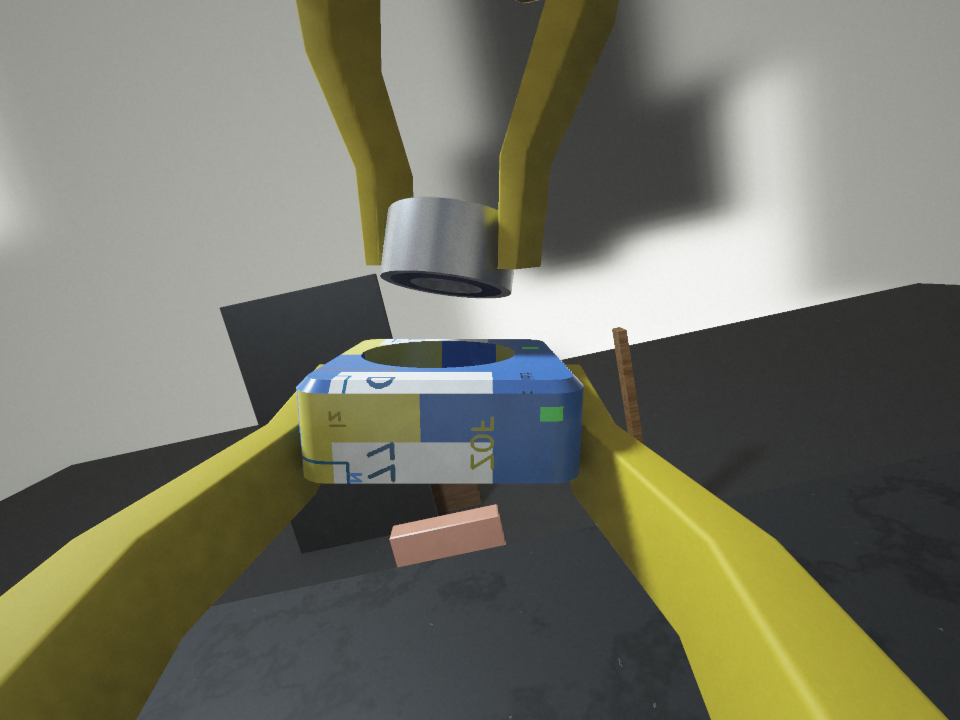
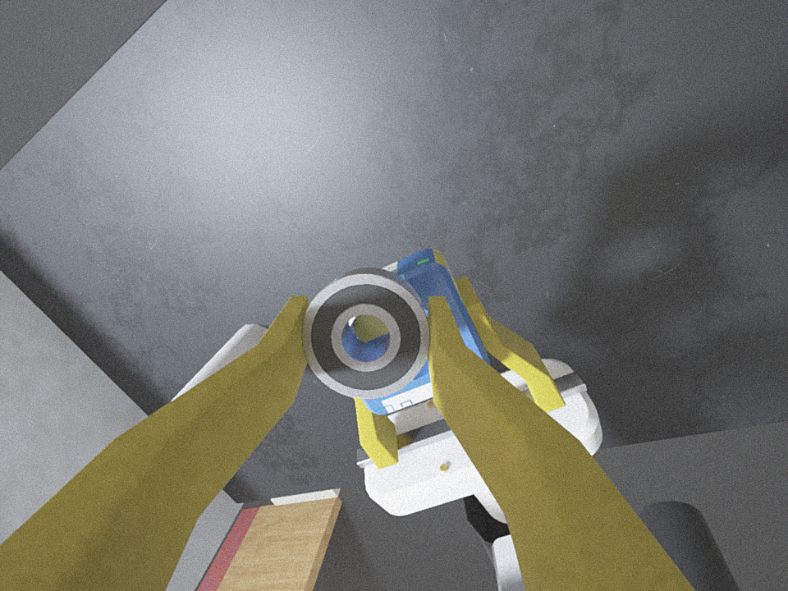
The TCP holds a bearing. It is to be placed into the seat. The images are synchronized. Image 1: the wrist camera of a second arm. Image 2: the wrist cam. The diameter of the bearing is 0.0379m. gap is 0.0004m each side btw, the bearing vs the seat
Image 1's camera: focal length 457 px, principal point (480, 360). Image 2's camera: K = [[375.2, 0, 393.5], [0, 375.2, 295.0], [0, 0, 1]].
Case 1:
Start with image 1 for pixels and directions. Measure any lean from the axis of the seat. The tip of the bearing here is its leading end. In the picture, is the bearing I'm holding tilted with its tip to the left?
Yes
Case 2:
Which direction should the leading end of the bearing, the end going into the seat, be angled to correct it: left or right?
right
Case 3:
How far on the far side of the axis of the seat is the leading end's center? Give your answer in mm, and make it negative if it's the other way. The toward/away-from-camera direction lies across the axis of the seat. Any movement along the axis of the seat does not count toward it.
19
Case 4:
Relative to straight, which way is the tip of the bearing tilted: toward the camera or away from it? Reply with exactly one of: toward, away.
toward
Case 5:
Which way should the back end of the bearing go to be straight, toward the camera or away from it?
Toward the camera, by 11°.
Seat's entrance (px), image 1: (439, 352)
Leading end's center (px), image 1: (446, 286)
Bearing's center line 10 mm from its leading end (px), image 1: (450, 251)
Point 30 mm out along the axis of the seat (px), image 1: (437, 229)
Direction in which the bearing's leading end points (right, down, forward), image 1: [-0.12, 0.99, -0.01]
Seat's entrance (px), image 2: (394, 343)
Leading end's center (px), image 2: (370, 322)
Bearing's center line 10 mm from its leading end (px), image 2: (368, 330)
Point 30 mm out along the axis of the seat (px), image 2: (392, 391)
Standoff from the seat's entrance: 16 mm
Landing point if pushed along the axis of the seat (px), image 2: (373, 302)
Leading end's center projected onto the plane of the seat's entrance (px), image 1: (447, 340)
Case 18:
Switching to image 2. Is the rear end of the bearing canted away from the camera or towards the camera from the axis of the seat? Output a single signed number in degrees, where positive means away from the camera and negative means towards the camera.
-14
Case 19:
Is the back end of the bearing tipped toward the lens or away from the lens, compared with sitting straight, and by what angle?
Toward the lens, 14°
